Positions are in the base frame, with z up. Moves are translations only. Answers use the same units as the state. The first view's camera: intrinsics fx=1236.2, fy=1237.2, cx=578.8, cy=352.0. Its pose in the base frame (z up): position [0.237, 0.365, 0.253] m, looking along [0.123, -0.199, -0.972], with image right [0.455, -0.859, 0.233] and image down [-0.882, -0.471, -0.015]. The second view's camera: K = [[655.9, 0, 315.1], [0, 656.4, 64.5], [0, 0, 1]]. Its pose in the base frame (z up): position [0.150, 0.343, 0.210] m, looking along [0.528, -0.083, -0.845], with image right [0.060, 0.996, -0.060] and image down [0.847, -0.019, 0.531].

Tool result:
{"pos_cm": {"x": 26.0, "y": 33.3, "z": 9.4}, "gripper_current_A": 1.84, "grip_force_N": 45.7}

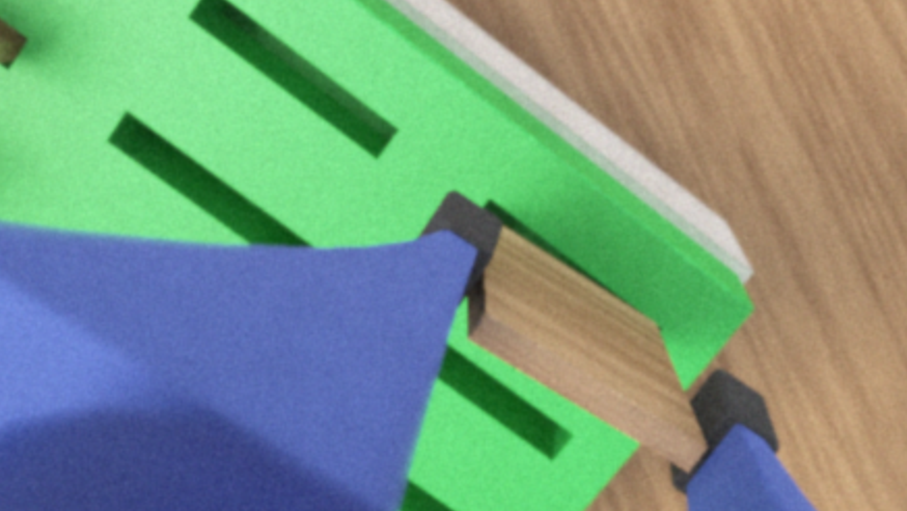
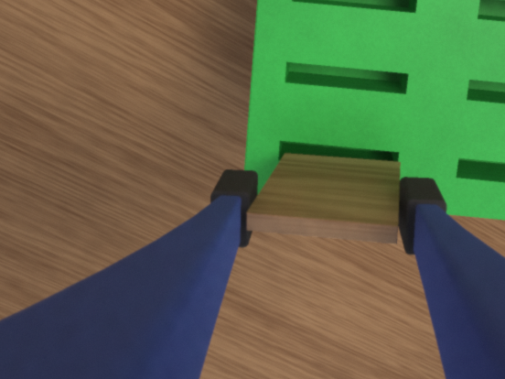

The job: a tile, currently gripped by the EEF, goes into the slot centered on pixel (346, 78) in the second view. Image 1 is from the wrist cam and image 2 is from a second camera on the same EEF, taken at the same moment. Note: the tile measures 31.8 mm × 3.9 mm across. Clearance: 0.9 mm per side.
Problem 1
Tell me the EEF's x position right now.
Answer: 26.0

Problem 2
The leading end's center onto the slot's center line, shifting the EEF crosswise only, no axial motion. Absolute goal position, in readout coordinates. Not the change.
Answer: {"x": 23.9, "y": 33.5, "z": 8.5}
